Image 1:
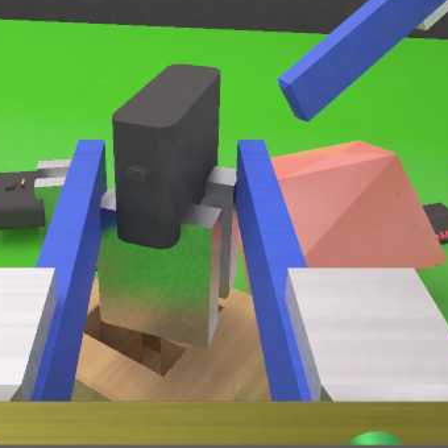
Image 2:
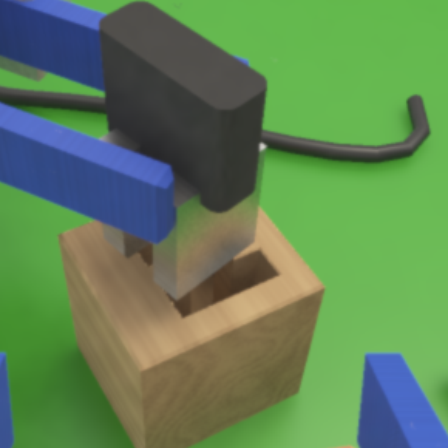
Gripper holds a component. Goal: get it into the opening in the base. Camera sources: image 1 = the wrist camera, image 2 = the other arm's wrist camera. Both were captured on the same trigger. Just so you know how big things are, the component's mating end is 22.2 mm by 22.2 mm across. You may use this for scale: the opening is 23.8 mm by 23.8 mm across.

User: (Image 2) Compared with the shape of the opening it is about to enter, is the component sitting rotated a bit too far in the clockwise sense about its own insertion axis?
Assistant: No
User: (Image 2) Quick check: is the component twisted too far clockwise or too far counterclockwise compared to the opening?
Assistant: counterclockwise
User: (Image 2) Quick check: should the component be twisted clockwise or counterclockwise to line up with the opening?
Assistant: clockwise
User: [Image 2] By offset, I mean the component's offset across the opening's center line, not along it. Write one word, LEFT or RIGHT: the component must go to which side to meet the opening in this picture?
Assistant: RIGHT
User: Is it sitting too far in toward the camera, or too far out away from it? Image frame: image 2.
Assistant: Too far in toward the camera
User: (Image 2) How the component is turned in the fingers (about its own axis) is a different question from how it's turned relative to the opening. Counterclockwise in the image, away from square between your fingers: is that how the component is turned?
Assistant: No
